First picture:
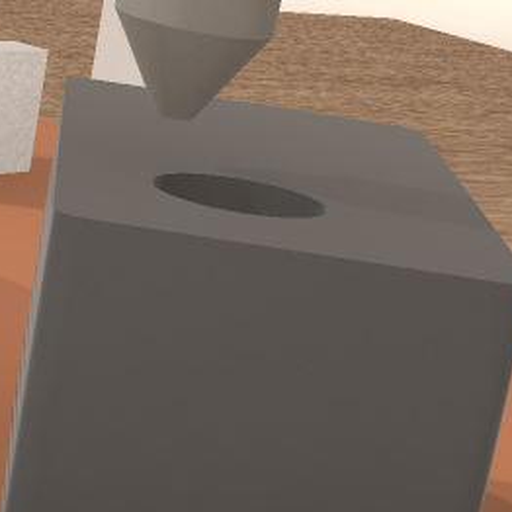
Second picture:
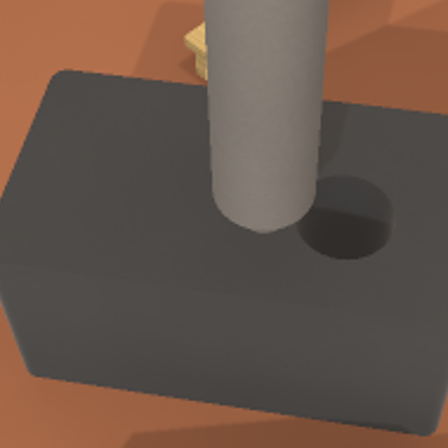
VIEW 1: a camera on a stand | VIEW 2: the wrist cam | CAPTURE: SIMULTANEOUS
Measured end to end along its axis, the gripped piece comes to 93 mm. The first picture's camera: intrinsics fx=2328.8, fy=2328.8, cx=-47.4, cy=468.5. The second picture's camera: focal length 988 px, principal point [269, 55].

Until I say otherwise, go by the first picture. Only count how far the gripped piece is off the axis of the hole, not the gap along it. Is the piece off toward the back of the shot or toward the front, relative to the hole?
Toward the back

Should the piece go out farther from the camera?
No

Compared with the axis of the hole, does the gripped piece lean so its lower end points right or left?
left

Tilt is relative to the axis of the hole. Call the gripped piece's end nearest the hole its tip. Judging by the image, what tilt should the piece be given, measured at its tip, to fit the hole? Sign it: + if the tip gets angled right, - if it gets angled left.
2°

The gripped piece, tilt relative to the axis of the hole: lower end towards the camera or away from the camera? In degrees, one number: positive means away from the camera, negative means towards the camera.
0
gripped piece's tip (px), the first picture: [173, 115]
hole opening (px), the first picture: [239, 195]
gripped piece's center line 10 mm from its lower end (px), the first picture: [194, 20]
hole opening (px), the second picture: [344, 216]
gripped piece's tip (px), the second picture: [263, 224]
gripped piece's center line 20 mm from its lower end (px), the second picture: [264, 147]
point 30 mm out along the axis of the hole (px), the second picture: [355, 104]
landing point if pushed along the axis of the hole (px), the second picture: [263, 239]
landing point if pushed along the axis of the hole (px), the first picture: [166, 159]

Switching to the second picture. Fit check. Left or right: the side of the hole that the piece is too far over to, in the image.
Left
